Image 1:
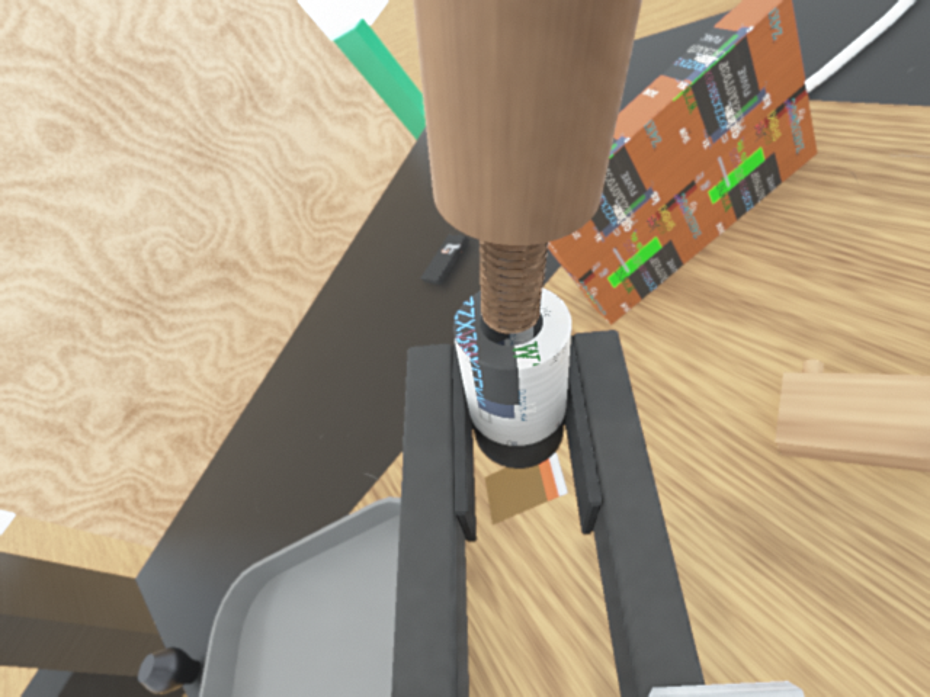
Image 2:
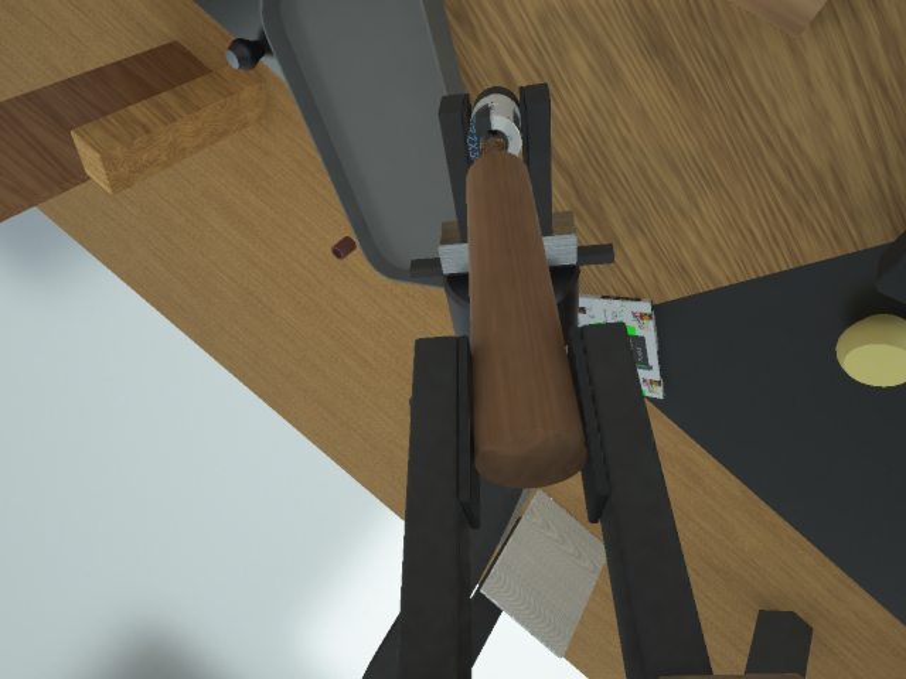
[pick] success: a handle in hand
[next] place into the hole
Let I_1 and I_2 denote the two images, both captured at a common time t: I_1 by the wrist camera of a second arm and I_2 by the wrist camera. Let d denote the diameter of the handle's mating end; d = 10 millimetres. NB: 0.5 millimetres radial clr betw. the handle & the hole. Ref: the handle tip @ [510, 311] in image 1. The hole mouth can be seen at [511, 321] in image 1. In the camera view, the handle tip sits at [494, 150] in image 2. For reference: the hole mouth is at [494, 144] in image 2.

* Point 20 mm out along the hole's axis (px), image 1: [505, 225]
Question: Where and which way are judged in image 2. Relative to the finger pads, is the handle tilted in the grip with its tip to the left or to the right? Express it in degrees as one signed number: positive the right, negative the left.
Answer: -1
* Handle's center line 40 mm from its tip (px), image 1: [523, 53]
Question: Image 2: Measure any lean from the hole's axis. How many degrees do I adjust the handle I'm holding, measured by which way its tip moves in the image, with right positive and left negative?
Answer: 5°
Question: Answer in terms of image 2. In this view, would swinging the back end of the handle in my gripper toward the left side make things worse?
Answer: No
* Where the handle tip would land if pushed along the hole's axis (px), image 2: [494, 146]
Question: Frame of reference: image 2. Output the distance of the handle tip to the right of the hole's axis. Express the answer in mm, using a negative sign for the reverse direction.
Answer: +0.1
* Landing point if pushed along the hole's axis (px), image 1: [511, 325]
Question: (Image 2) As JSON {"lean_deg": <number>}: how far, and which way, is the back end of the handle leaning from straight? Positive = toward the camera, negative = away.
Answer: {"lean_deg": -3}
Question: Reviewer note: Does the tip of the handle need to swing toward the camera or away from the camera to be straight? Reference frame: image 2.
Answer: The tip needs to swing 3° away from the camera.
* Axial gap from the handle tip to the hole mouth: 3.4 mm
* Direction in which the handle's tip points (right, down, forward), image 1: [0.02, 0.59, 0.81]
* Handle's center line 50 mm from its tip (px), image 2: [502, 224]
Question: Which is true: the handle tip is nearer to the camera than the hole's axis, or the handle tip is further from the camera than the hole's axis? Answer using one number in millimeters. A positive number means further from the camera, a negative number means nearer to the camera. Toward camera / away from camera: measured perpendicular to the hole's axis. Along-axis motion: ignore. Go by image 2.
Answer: +0.9
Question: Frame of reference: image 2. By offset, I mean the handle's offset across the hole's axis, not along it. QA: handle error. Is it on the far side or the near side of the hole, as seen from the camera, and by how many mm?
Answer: Far side, 0.9 mm
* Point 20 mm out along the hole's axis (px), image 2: [492, 166]
